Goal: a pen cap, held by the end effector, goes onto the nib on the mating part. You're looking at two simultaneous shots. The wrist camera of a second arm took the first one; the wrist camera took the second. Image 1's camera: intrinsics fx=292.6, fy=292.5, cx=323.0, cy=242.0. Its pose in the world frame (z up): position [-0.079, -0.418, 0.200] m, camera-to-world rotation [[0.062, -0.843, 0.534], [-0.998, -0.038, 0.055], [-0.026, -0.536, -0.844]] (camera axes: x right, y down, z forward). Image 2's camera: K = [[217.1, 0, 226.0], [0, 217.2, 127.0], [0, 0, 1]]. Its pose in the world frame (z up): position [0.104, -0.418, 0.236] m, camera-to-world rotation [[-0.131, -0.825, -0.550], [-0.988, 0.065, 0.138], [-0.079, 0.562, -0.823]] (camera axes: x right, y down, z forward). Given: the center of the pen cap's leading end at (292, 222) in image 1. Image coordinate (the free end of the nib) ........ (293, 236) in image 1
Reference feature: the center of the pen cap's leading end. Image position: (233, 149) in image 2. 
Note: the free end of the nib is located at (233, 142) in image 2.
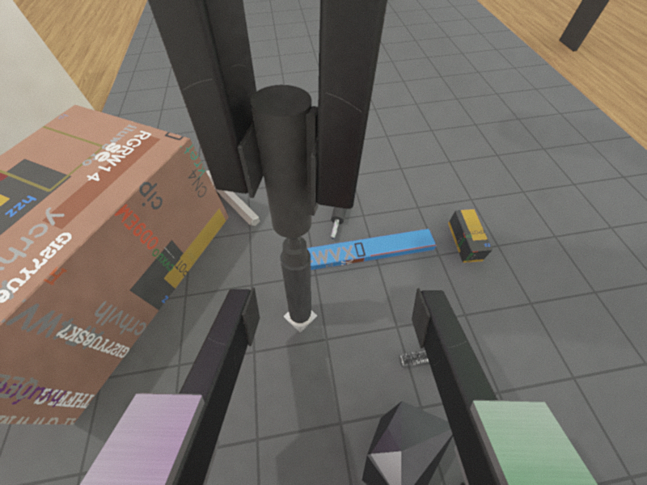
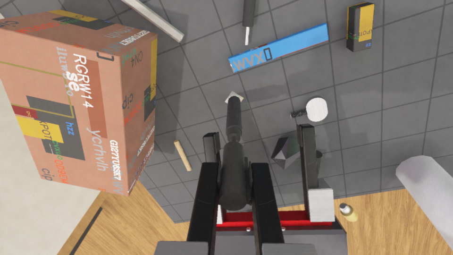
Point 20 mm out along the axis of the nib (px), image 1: (291, 204)
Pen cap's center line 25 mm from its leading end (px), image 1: (288, 176)
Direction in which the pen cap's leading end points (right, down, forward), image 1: [-0.03, 0.58, 0.81]
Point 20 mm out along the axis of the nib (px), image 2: (233, 157)
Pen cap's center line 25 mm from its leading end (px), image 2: (233, 170)
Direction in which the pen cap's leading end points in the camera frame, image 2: [0.03, -0.51, 0.86]
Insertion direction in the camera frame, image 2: [0.03, -0.50, 0.86]
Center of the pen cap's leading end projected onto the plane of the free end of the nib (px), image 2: (233, 143)
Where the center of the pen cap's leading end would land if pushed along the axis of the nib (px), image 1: (293, 236)
